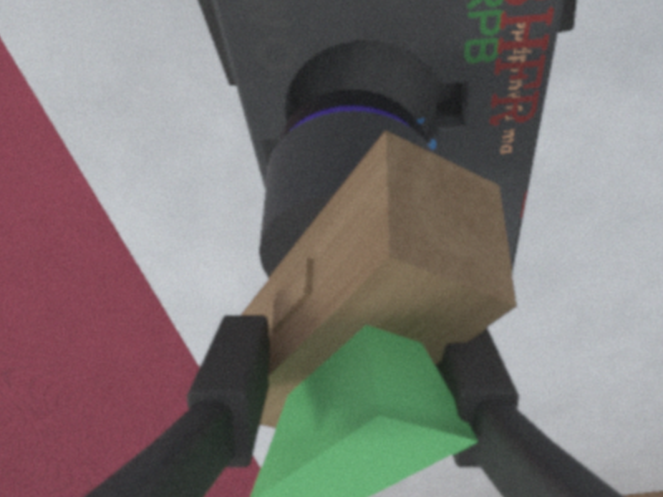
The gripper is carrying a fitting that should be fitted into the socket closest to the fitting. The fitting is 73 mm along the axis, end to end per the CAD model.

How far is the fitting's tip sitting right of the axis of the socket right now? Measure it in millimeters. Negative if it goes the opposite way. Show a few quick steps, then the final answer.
Leading end at (352, 149), socket at (364, 113)
Gap along the axis ≈ 12.1 mm
Pushed straight in, it lands at (352, 112)
Its miss has a component of 12.2 px left
Scale that way ≈ 4.45 px/mm
Offset = 12.2 / 4.45 = 2.7 mm
So: -2.7
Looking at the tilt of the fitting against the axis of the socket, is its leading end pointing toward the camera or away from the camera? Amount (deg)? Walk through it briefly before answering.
Leading end at (352, 149)
50 mm back along its center line: (350, 349)
If it were straight, that would be at (353, 346)
The difference has a component of 2.7 px away from the camera
At about 3.06 px/mm, that's 2.7 / 3.06 = 0.9 mm
Its tail end leans asin(0.9 / 50) = 1° that way, so its leading end points toward the camera
So: toward, 1°
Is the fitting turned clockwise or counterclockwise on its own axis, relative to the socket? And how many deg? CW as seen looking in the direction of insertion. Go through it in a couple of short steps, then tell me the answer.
Across its leading end, its midline runs from (278, 115) to (419, 179)
Matched to the socket, that would run from (272, 154) to (434, 143)
So it's rolled about 36° clockwise
So: clockwise, 36°
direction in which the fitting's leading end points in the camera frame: [0.01, -0.85, 0.53]
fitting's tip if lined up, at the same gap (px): (365, 150)
